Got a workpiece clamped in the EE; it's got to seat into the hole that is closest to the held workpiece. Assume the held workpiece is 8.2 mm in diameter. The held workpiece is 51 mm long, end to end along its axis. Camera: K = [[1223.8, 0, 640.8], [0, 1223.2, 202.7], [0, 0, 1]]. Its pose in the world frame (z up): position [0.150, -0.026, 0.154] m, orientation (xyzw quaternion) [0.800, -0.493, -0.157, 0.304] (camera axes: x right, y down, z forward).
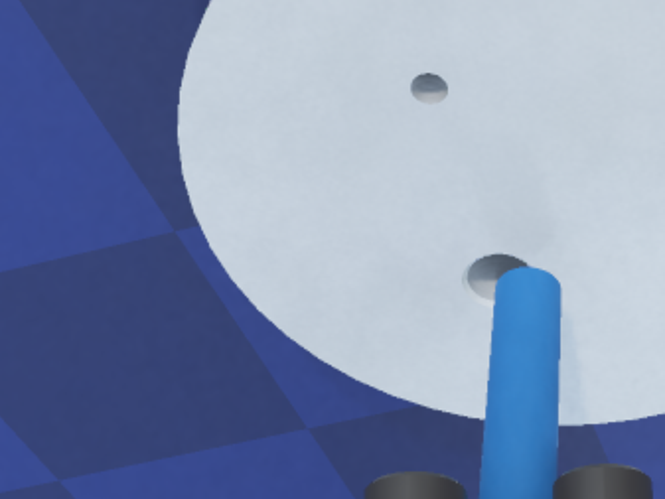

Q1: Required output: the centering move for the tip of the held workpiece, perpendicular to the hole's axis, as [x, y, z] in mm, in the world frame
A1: [-6.2, 1.5, 0.0]

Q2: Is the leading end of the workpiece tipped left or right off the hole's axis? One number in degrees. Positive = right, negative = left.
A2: 1

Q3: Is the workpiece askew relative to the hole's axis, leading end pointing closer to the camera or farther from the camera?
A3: closer

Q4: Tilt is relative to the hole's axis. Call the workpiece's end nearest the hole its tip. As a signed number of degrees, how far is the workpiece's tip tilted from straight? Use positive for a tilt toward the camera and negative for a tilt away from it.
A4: +2°

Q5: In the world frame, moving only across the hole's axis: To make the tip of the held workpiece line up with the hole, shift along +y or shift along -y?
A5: +y

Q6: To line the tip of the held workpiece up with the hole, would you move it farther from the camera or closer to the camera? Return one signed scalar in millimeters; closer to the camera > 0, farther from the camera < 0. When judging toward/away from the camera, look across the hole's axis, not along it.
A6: -5

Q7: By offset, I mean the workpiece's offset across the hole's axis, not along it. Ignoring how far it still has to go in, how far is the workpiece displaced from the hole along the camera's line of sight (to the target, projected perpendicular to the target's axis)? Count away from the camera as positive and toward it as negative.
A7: -5 mm

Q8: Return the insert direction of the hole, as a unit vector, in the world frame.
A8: [0.00, 0.00, -1.00]

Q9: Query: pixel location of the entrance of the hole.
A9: (499, 281)

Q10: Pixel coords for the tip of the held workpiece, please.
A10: (528, 290)

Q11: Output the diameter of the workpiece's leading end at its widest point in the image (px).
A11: 66

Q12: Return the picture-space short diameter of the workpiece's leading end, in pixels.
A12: 45

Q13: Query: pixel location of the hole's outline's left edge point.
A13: (466, 280)

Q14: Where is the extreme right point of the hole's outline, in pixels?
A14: (532, 282)

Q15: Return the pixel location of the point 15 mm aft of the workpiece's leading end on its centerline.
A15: (523, 384)

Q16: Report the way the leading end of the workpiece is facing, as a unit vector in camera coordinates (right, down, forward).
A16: [-0.03, -0.67, 0.74]

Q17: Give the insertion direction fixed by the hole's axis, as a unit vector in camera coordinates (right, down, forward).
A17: [-0.05, -0.64, 0.77]

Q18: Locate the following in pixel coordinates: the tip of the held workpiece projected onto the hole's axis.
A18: (497, 318)

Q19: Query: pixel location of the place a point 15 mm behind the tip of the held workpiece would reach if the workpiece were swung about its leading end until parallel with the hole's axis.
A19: (525, 381)
